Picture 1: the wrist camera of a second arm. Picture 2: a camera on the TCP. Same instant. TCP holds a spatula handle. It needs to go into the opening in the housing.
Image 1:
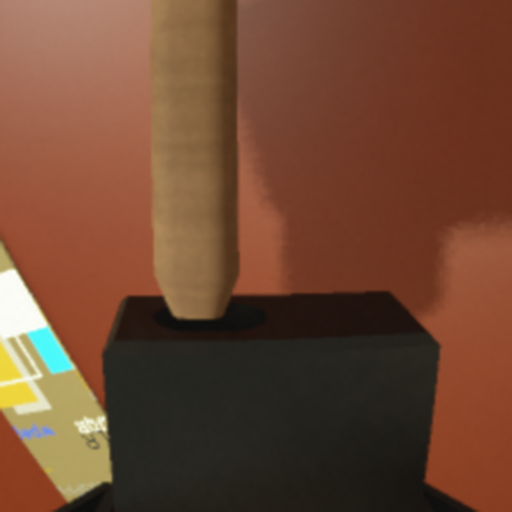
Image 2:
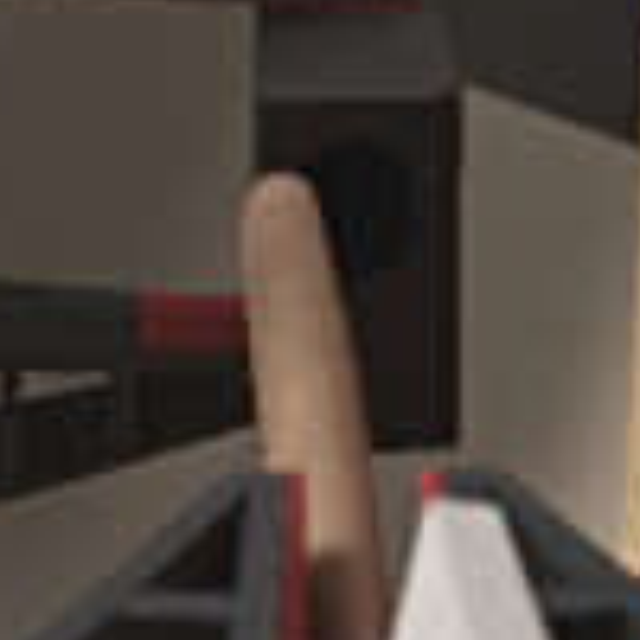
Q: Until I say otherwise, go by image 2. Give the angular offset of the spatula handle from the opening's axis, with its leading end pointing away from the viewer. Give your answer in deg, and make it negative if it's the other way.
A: +0.6
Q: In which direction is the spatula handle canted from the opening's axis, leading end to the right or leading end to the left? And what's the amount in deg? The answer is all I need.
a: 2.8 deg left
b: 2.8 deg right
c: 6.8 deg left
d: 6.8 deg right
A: a
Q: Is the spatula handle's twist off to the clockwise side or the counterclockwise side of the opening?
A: clockwise
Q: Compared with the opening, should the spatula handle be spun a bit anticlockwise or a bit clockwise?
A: anticlockwise
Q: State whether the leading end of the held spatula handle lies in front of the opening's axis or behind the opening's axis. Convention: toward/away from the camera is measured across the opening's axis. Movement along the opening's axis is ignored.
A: in front
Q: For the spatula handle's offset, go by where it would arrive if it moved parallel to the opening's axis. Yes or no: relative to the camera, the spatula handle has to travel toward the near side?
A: No
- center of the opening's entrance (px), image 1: (210, 316)
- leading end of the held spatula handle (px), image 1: (197, 313)
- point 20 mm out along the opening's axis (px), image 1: (209, 132)
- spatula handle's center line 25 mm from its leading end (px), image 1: (193, 56)
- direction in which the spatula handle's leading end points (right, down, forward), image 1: [0.01, 1.00, 0.06]
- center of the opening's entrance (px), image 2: (356, 211)
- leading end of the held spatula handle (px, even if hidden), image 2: (276, 207)
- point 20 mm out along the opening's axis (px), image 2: (368, 301)
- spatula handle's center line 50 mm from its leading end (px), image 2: (323, 488)
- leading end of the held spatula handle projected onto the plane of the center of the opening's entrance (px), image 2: (276, 197)
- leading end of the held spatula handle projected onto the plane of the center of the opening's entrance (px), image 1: (198, 338)
